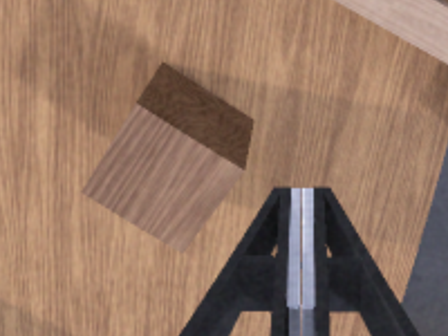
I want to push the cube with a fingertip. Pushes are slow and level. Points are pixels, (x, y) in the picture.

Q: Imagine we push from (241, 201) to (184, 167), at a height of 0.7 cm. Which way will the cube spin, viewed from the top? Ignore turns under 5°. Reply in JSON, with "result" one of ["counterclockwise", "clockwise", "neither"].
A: {"result": "clockwise"}
